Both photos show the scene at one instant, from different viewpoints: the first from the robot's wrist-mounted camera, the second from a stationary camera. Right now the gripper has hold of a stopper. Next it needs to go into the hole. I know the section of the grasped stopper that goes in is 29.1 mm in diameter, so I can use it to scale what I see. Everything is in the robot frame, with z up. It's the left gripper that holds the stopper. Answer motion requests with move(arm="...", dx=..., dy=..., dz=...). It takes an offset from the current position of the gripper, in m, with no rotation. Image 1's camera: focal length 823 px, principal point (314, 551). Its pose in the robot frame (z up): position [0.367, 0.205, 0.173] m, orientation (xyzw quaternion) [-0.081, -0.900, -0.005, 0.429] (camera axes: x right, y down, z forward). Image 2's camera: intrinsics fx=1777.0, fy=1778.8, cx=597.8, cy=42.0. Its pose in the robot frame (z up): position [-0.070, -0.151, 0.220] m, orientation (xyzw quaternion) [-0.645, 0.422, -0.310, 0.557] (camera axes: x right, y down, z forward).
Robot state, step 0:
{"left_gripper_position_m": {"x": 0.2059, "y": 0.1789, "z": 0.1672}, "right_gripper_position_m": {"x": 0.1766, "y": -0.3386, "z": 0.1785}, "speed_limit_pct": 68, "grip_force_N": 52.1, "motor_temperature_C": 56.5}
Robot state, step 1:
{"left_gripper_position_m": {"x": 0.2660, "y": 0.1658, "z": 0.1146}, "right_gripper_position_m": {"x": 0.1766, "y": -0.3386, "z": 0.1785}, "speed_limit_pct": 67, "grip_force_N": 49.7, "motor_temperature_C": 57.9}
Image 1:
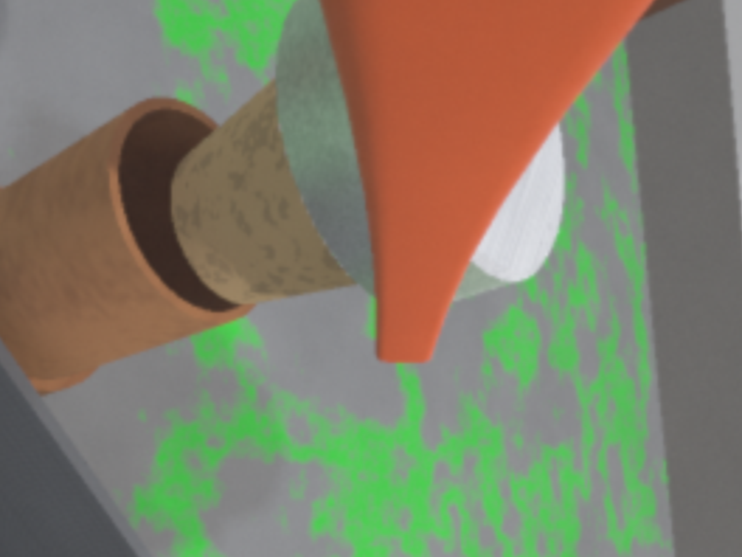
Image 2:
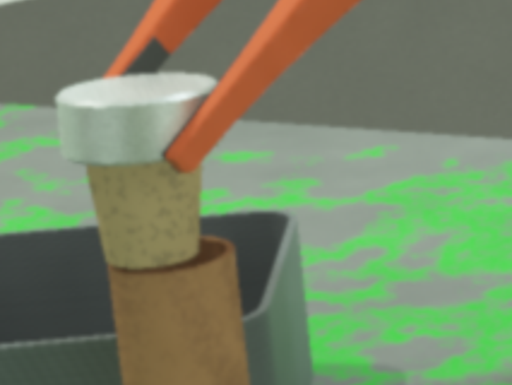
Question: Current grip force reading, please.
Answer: 49.7 N
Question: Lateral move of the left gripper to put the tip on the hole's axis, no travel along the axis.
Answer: move(arm="left", dx=0.0051, dy=-0.0018, dz=0.0000)
